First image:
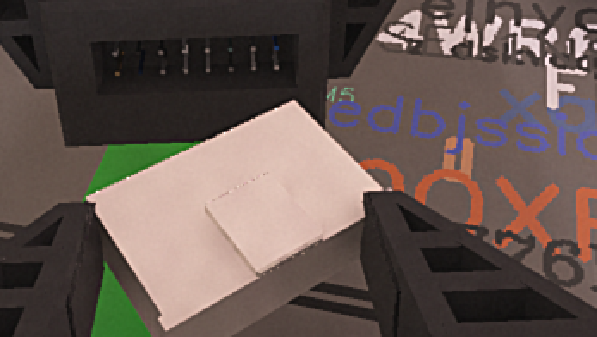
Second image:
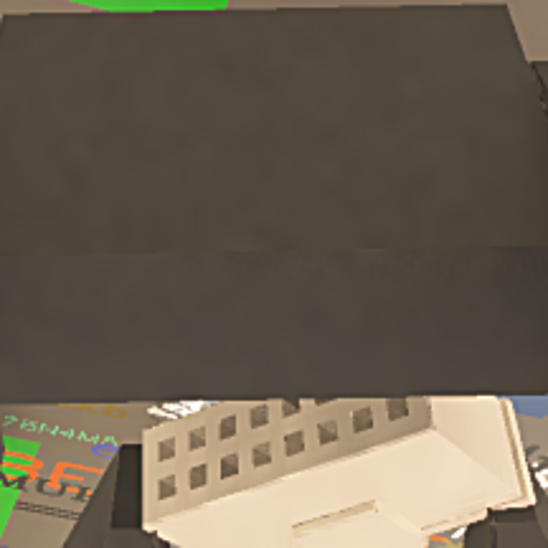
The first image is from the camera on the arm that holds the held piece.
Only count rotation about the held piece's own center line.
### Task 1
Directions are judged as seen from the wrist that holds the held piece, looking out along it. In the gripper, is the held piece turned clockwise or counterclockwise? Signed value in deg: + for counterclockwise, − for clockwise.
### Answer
-3.6

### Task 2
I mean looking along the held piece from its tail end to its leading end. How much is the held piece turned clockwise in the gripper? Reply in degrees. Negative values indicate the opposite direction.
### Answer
3.6

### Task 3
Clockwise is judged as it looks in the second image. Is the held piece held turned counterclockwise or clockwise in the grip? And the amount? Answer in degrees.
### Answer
counterclockwise, 3.6 degrees

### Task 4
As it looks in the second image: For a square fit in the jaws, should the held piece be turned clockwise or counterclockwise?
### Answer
clockwise

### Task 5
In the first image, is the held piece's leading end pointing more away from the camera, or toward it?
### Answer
away
